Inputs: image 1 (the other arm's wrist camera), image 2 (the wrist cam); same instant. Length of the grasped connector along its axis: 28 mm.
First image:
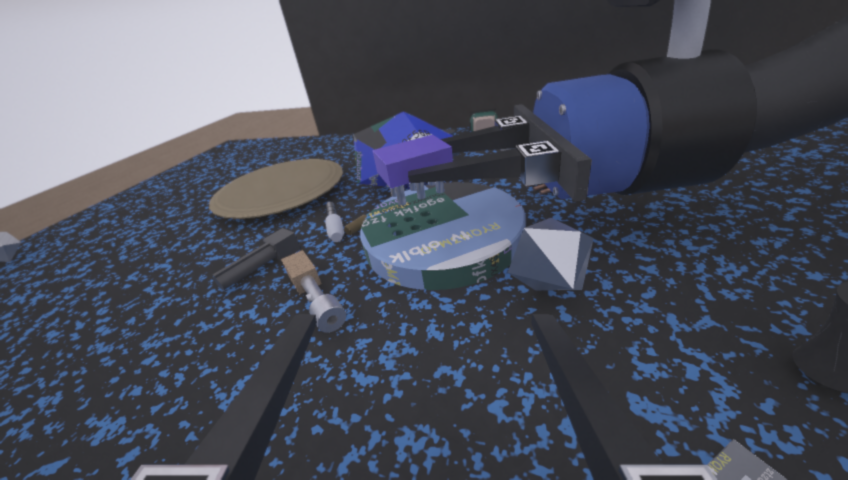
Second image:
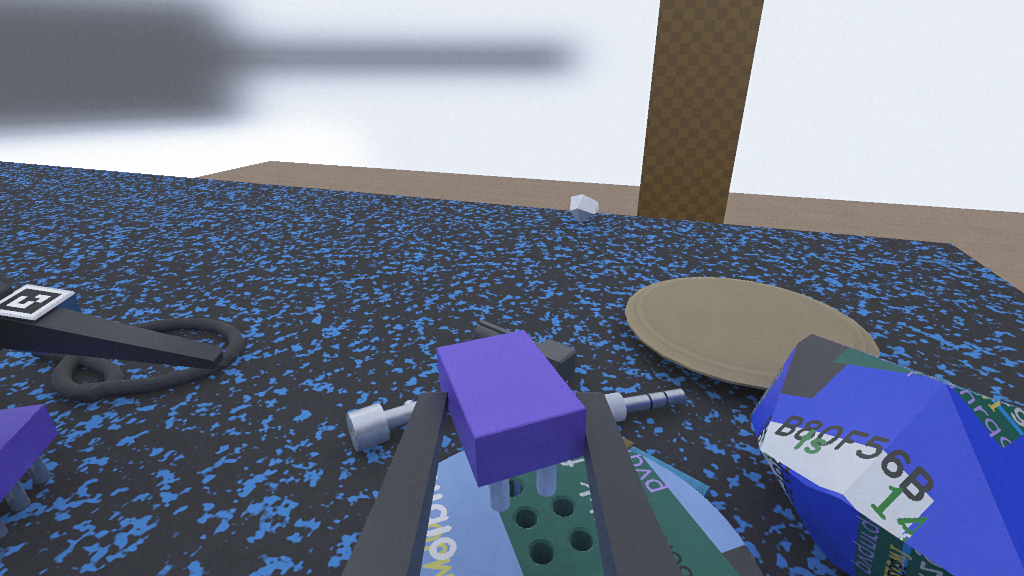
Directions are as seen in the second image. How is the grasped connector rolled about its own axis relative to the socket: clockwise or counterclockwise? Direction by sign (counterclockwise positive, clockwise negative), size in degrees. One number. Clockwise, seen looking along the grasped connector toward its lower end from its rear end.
1
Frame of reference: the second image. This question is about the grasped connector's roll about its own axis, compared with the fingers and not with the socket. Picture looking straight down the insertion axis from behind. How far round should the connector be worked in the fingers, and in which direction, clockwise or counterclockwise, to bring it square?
20° clockwise
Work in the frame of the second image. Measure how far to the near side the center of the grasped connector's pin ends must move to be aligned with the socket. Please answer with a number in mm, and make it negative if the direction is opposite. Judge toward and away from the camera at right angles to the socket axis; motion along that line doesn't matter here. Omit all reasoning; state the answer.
-7
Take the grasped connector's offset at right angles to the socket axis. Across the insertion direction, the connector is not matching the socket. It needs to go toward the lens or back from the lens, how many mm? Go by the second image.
Back from the lens, 7 mm.
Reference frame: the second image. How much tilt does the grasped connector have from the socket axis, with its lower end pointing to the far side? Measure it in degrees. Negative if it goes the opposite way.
1
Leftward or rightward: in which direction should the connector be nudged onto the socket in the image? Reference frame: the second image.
Rightward
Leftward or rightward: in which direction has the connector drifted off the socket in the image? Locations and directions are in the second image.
Leftward
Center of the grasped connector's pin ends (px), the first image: (417, 193)
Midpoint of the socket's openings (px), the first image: (412, 222)
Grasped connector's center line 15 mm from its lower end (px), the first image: (414, 169)
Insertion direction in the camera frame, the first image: [0.13, 0.82, 0.55]
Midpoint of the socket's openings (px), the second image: (545, 511)
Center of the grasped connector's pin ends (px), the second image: (507, 462)
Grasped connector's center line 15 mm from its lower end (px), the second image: (505, 416)
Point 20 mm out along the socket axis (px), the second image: (547, 459)
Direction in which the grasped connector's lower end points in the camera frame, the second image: [0.03, 0.91, 0.42]
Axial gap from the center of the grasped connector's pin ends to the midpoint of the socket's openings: 26 mm
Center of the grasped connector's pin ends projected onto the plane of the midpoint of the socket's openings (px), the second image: (507, 531)
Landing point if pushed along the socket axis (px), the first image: (423, 229)
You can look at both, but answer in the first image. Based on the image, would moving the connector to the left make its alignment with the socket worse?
No
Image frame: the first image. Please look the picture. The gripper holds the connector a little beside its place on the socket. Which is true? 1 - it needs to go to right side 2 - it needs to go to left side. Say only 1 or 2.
2
